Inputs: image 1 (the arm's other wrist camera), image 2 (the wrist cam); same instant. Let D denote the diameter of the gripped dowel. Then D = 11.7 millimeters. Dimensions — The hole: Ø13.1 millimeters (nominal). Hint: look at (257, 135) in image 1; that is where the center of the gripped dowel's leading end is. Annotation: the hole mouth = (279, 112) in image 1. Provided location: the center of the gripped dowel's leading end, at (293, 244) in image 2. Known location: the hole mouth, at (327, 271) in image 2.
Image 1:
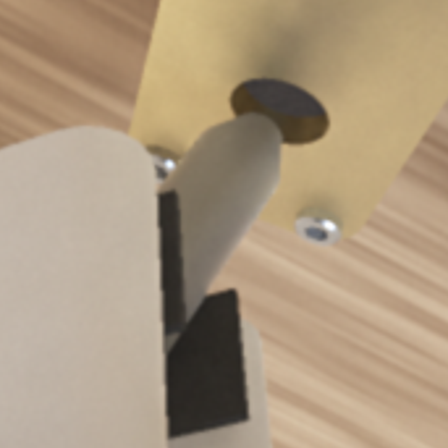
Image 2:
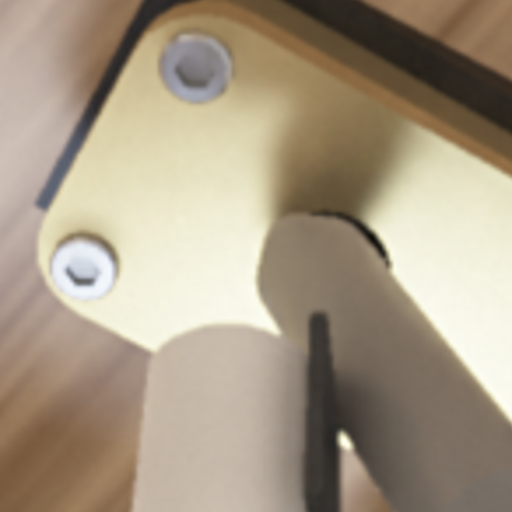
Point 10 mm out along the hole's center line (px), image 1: (255, 176)
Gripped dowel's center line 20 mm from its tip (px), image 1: (194, 222)
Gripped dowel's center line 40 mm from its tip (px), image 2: (438, 446)
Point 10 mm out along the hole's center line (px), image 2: (322, 316)
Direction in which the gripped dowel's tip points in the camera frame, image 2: [-0.36, -0.48, 0.80]
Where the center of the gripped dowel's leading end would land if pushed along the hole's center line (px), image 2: (294, 239)
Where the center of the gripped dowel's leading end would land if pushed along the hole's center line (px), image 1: (260, 127)
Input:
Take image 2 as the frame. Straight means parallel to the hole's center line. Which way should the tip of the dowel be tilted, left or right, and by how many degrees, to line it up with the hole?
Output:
Right, 20 degrees
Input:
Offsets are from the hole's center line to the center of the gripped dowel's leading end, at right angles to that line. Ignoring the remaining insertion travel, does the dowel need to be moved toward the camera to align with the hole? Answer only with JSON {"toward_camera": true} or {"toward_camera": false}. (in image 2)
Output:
{"toward_camera": false}
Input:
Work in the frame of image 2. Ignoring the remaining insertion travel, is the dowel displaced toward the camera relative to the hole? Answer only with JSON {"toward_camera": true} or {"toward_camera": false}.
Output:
{"toward_camera": true}
